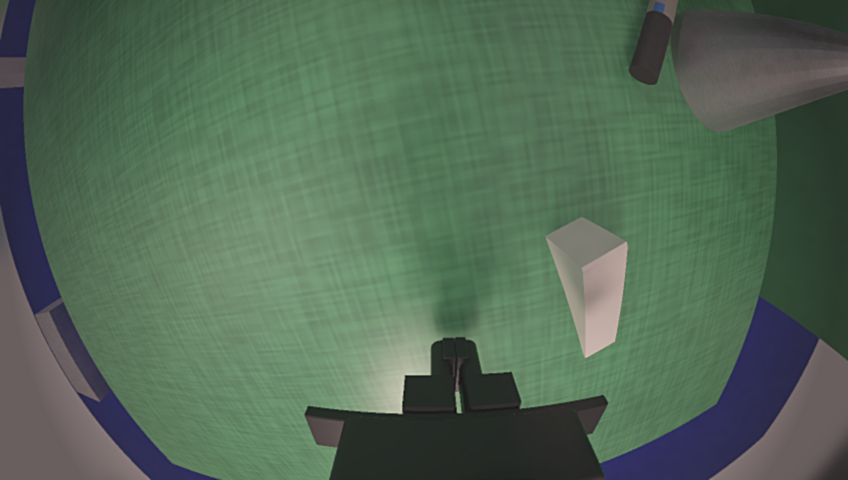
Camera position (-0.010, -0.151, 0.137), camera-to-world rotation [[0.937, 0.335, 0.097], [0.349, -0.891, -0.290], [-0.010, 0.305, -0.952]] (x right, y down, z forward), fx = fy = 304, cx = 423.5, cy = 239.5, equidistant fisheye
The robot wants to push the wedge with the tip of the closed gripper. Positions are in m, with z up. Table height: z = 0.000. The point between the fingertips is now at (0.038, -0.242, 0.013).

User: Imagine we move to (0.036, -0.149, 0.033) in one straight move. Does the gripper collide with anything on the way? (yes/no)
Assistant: no

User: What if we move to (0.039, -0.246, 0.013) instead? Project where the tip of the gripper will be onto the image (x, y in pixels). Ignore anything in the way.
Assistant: (451, 360)

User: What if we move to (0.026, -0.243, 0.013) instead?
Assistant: (431, 350)

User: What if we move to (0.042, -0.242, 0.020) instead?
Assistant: (461, 365)

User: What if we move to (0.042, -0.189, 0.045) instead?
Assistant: (527, 305)
